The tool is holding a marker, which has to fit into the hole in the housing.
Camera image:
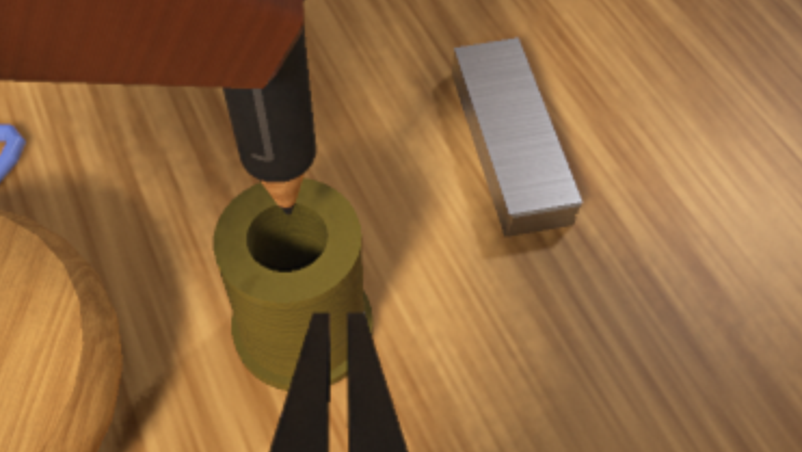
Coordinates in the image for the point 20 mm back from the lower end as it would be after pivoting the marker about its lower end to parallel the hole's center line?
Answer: [277, 141]
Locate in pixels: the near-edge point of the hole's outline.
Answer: [292, 271]
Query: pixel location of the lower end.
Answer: [288, 212]
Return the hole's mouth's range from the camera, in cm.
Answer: 16.2 cm
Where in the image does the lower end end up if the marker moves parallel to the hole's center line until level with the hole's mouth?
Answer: [293, 243]
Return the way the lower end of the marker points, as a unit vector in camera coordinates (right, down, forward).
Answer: [0.04, 0.43, 0.90]
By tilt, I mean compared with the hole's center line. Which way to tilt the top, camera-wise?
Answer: Away from the camera.
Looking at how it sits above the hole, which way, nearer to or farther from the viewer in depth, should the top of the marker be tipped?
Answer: Away from the viewer
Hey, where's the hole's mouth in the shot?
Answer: [287, 236]
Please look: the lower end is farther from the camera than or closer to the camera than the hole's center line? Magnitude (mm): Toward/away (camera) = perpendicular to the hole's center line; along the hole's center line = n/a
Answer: 2 mm closer
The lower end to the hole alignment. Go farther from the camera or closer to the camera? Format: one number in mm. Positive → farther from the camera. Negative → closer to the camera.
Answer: 2
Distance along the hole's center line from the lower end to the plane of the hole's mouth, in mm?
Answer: 11 mm
